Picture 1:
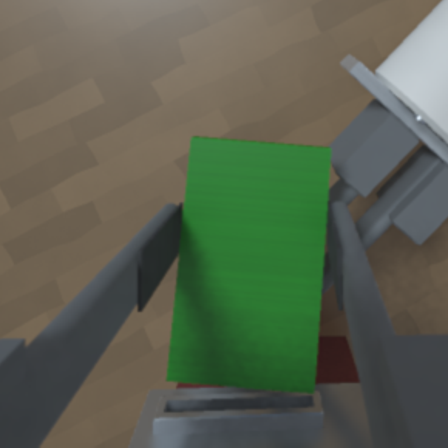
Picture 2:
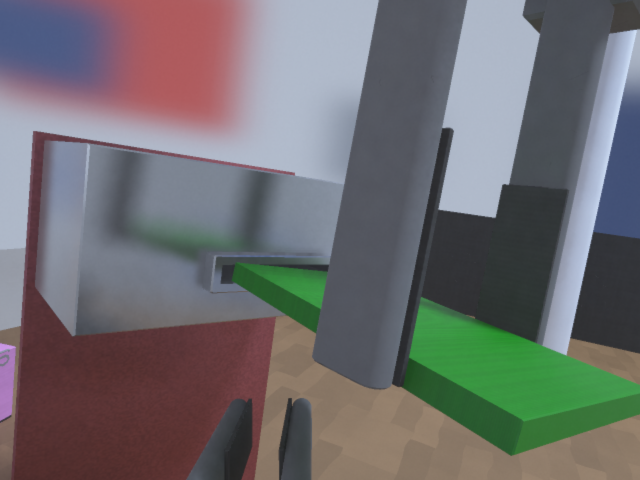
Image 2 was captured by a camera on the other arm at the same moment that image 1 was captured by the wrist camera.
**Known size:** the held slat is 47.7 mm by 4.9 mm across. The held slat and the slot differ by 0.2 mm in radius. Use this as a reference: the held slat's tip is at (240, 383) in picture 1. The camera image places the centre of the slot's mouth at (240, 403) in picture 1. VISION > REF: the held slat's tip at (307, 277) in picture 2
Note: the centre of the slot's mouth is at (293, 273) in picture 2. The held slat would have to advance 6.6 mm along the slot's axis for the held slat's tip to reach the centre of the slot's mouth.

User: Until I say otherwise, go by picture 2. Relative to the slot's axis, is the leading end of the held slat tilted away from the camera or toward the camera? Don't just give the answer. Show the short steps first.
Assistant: If it were straight, the held slat would be seen about 42° from end-on
It's seen about 40° from end-on
Its back end leans 42 - 40 = 2° toward the camera, so its leading end points away from the camera
Answer: Away

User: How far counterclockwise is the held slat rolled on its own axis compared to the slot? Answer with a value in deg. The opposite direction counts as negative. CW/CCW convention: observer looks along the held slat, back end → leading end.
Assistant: -5

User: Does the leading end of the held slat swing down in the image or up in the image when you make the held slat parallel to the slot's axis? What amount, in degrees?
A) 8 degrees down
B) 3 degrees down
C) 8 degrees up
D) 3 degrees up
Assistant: B
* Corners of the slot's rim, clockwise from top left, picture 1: (166, 400), (312, 395), (314, 407), (163, 412)
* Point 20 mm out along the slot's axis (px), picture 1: (242, 340)
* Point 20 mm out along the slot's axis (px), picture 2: (339, 290)
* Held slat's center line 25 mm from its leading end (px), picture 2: (366, 306)
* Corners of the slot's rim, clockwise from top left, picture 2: (222, 264), (351, 264), (349, 279), (220, 284)
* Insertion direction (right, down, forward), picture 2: [-0.64, -0.18, 0.75]
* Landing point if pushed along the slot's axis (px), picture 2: (293, 272)
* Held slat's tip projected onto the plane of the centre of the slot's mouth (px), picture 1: (240, 404)
